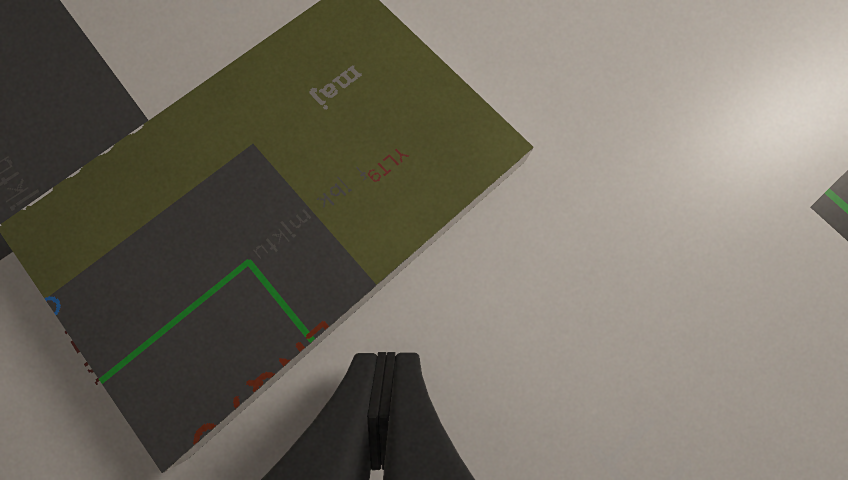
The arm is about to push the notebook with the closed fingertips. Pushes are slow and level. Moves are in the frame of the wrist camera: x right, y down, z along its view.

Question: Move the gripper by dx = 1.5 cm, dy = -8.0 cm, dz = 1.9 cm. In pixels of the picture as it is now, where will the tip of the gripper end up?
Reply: (436, 124)

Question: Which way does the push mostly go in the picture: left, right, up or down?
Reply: up

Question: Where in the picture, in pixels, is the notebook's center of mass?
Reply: (280, 192)

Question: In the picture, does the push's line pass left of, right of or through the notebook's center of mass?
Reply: Right of it

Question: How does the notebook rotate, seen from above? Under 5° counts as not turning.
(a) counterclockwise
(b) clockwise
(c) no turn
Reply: a
